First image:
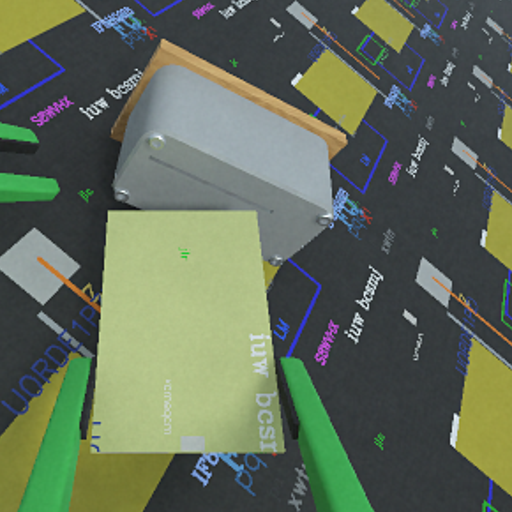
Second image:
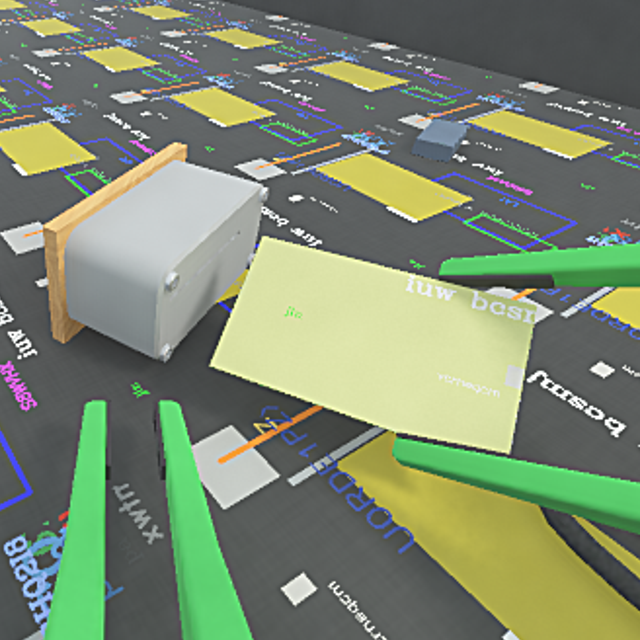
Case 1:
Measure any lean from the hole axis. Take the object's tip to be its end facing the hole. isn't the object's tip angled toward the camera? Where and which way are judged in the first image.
yes
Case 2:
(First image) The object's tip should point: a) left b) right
b
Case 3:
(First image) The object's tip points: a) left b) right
a
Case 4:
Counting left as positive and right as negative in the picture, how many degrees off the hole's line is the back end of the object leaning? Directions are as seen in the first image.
-7°
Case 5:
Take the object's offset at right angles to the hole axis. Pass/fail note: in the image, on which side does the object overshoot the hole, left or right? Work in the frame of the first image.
Left
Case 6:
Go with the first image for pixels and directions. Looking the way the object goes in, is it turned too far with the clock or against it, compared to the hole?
Against it
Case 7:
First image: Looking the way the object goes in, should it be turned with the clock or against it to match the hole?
With it
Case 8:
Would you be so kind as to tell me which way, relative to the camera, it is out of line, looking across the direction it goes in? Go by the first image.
Toward the camera
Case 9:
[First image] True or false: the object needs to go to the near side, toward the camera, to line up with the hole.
False
